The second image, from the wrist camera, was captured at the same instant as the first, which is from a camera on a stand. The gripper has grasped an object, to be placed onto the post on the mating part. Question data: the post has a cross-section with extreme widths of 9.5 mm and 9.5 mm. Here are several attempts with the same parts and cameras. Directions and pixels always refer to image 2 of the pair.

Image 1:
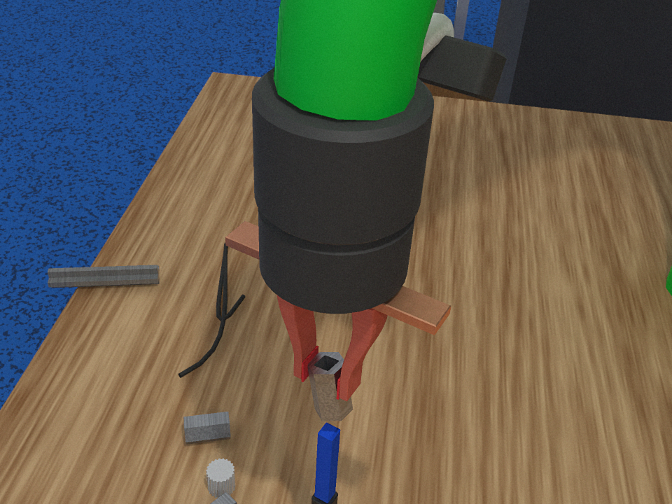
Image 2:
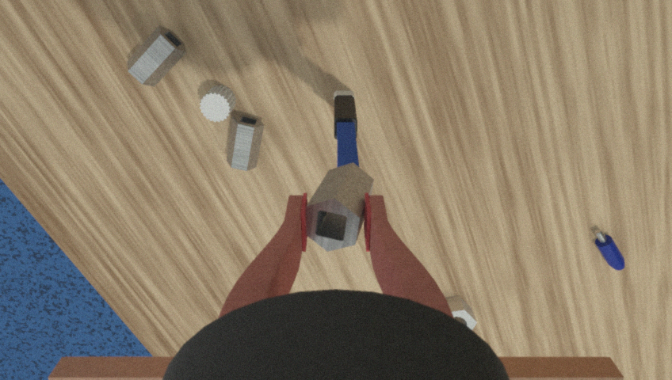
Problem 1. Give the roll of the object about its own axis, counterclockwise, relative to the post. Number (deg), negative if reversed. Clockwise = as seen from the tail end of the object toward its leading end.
-7
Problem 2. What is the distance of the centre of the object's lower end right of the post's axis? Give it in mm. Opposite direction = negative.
0
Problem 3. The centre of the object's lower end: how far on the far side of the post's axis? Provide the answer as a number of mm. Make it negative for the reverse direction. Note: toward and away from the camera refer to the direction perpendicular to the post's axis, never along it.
-4
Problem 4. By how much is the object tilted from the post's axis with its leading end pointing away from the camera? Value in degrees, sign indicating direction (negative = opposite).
3
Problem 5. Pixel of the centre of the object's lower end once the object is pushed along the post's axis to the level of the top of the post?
(348, 171)

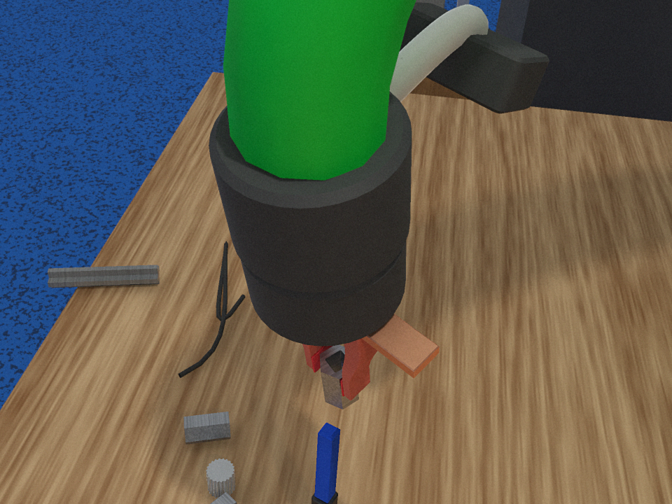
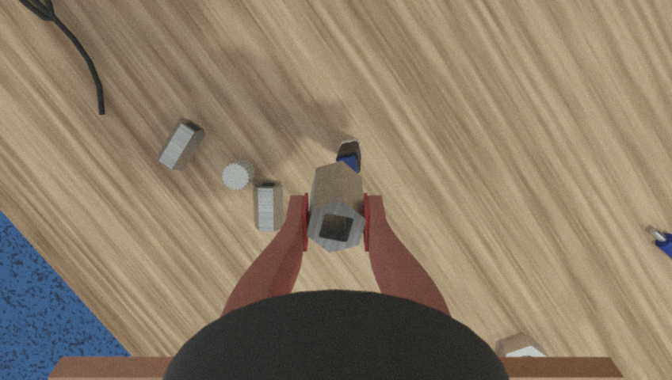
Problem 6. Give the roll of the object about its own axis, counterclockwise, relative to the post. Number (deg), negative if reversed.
-26
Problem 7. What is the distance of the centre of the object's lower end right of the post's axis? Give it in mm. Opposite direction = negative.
-1
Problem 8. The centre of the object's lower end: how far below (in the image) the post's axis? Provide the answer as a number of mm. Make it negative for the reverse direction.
-10
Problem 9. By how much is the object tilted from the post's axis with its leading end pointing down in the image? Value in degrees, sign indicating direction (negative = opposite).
-13
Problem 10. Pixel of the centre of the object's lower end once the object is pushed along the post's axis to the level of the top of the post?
(339, 171)

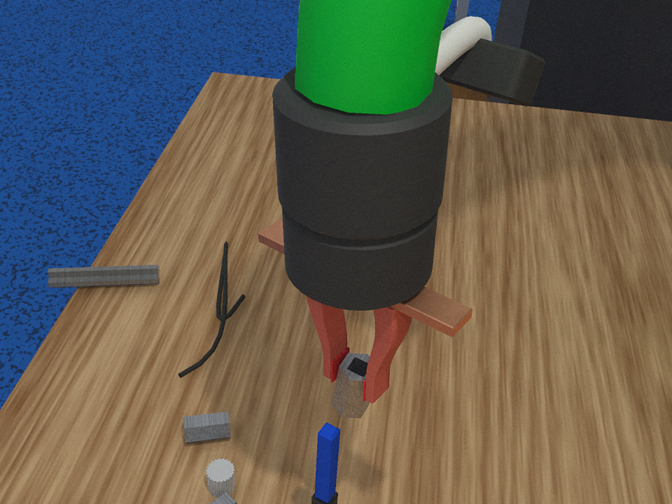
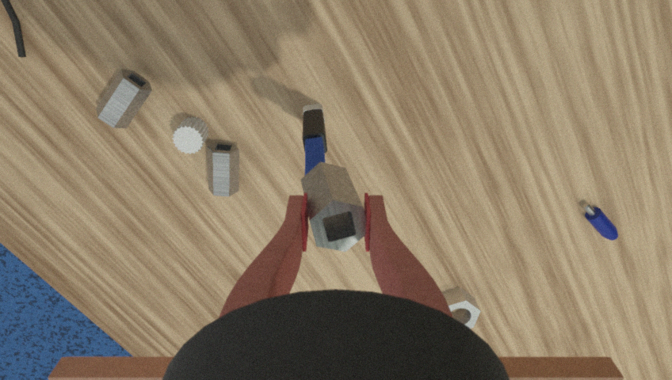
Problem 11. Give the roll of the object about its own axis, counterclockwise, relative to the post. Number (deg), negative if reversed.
4
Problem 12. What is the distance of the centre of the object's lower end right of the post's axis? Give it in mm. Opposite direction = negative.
4
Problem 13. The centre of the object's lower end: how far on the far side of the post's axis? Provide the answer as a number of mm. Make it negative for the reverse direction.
-13
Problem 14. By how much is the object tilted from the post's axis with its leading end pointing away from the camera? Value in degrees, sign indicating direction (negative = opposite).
1
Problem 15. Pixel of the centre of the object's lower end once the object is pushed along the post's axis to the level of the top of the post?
(324, 171)
